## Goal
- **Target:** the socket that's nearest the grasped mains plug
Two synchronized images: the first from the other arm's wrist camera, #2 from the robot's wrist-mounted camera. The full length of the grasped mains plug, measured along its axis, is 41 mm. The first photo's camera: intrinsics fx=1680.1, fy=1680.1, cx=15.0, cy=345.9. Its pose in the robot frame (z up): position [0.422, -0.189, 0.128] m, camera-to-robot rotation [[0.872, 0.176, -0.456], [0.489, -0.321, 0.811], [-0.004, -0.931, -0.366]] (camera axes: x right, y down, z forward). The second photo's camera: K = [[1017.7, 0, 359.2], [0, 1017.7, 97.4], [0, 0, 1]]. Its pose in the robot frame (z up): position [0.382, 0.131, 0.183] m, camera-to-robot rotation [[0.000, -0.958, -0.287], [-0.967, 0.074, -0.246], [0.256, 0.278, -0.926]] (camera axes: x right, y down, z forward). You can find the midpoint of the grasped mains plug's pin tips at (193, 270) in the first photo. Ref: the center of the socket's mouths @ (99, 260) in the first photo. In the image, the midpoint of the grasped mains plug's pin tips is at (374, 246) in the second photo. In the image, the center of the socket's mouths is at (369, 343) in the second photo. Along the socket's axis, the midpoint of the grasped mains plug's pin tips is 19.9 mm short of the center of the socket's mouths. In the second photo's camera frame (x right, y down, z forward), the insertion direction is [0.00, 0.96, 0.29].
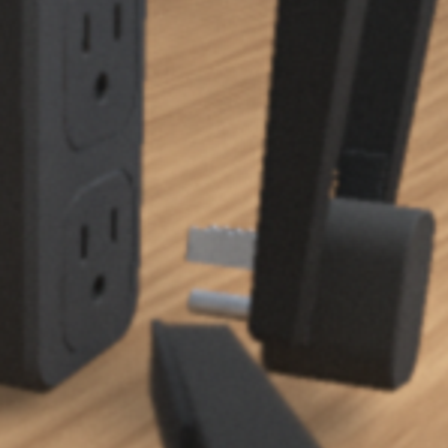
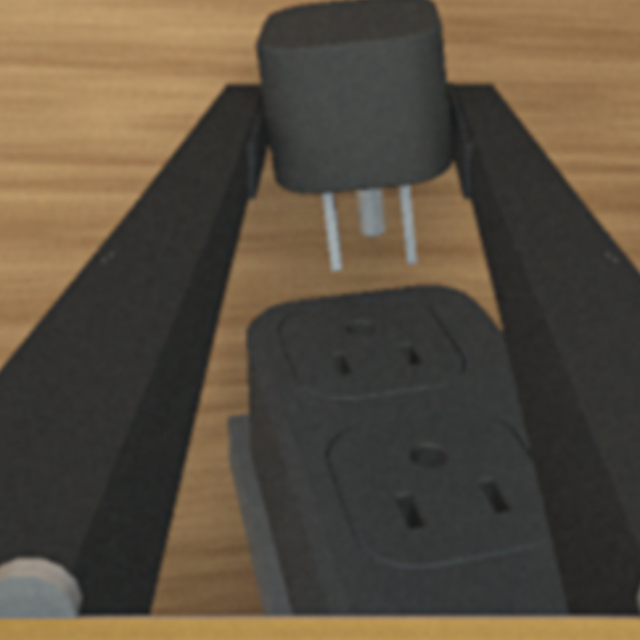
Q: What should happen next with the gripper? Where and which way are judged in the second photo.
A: Swing the grasped mains plug's tail end 6.0° to the right, pivoting on its tip. Roll it 14.9° anticlockwise, as seen from its tail end. Shift the grasped mains plug 0.1 cm to the left and 0.1 cm further from the camera. Then guide it straight in.
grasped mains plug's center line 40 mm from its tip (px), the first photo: (409, 299)
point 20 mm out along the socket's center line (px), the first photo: (194, 277)
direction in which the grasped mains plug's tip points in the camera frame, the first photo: [-0.92, -0.15, 0.36]
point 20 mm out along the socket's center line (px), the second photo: (369, 243)
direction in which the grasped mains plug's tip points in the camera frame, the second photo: [0.11, 0.95, 0.30]
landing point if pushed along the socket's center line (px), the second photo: (373, 347)
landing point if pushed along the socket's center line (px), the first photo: (98, 254)

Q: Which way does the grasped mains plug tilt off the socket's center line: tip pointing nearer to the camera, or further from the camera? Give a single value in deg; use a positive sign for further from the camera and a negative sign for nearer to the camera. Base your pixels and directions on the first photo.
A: -5.9

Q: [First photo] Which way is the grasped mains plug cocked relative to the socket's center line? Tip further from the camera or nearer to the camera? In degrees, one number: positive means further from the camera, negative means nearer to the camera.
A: -5.9
